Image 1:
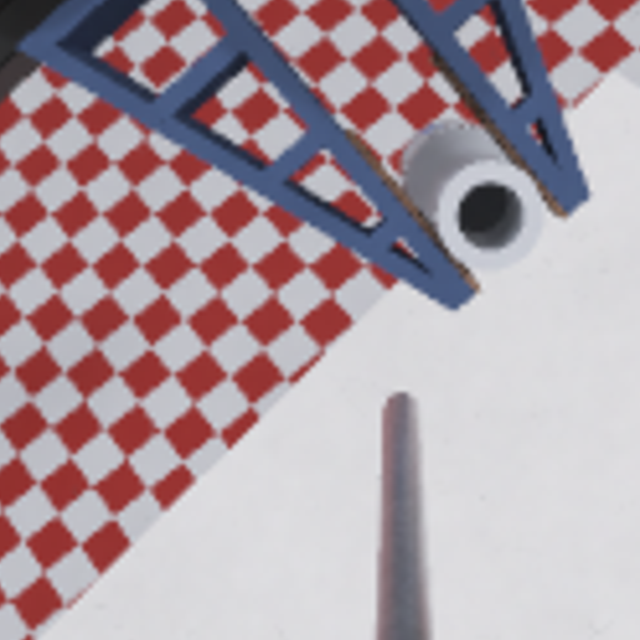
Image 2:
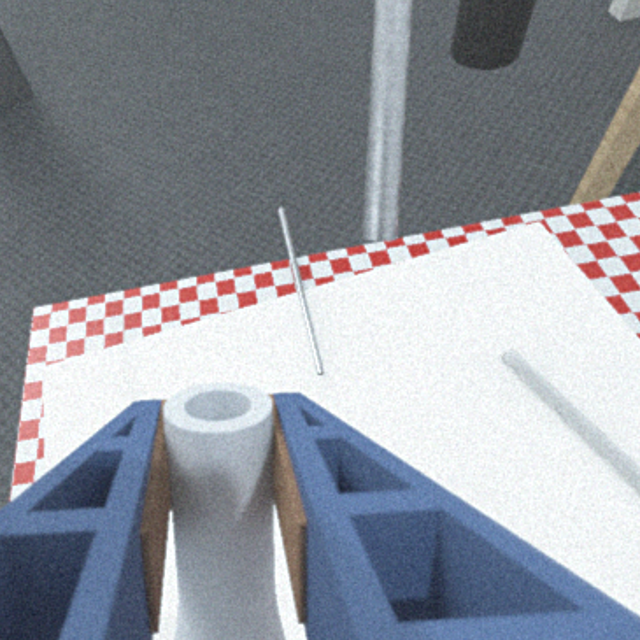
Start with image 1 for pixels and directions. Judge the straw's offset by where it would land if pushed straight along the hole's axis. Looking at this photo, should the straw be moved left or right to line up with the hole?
It should be moved right.
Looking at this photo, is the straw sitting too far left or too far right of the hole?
It's sitting too far left.
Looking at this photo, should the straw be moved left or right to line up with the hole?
It should be moved right.
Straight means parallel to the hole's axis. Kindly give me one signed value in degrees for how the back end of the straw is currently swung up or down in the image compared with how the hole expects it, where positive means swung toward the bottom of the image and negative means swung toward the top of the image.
+2°
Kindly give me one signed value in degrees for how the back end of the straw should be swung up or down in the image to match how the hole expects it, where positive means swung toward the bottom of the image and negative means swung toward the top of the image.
-2°
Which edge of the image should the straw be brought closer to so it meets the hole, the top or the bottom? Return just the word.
top
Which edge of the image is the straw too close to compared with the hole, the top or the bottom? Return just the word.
bottom
